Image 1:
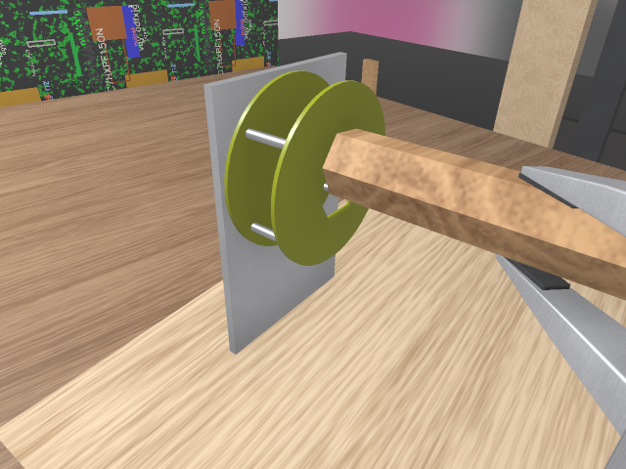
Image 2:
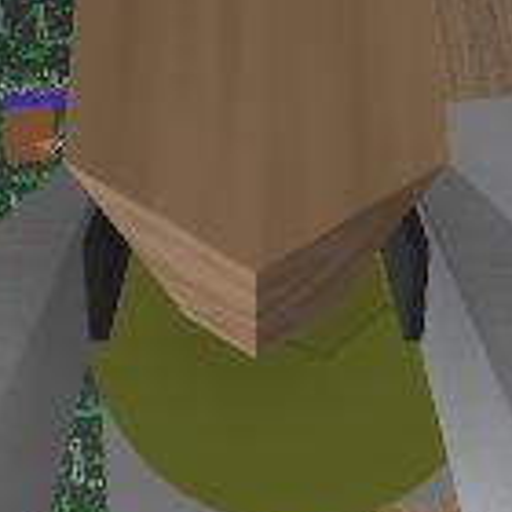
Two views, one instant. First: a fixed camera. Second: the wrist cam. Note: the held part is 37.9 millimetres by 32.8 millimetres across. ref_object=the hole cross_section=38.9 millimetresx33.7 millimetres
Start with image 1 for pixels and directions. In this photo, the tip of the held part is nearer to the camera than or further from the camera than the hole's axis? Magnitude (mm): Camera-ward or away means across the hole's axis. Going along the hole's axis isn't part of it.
Nearer, 6.0 mm
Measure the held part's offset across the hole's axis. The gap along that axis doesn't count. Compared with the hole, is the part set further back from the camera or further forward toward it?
Further forward
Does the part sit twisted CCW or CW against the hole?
It sits twisted 7° CW.
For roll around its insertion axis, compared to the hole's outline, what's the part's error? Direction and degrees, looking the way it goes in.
Clockwise 7°
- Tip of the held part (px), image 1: (343, 161)
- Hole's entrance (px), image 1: (341, 185)
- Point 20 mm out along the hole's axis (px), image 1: (372, 195)
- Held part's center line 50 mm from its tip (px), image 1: (428, 187)
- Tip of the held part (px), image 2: (256, 276)
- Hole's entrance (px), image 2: (313, 271)
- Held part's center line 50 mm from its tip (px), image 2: (256, 239)
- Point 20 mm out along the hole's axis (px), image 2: (318, 258)
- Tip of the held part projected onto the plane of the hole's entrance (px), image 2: (256, 276)
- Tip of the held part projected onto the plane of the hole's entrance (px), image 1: (342, 161)
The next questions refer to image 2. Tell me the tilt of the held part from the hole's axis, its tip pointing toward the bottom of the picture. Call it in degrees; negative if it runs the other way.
0
